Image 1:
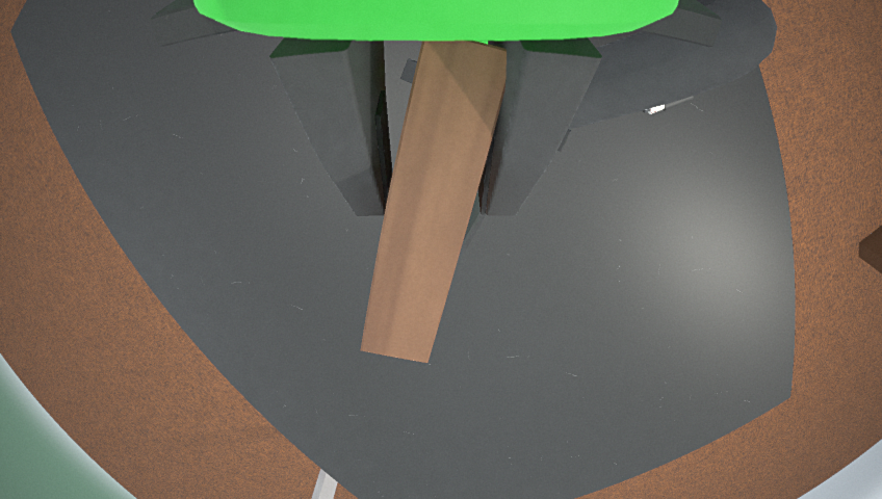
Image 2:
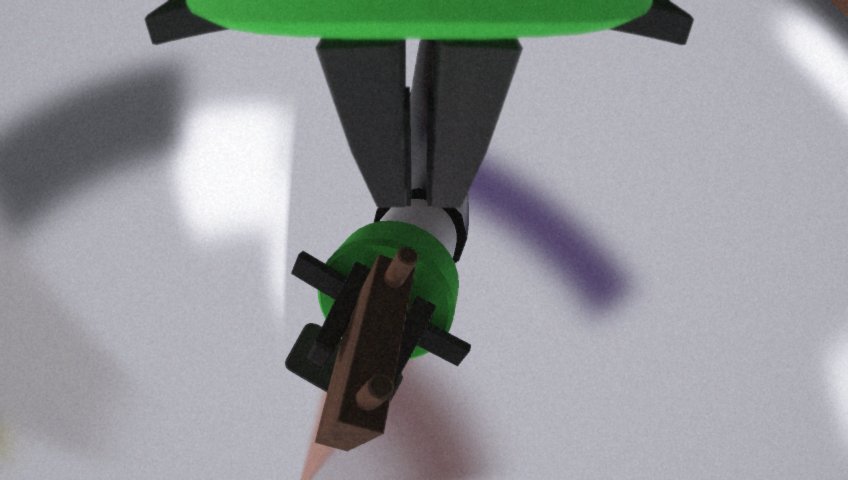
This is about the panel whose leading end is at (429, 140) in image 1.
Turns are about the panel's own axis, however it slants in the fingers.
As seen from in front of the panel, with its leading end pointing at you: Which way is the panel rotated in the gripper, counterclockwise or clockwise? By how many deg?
13° counterclockwise

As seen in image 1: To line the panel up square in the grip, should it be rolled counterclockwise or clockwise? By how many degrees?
13° counterclockwise

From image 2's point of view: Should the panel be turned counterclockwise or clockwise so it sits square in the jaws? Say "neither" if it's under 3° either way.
clockwise

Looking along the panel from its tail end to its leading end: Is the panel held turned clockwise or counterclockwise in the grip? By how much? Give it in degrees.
13° clockwise

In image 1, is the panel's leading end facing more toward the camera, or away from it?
away
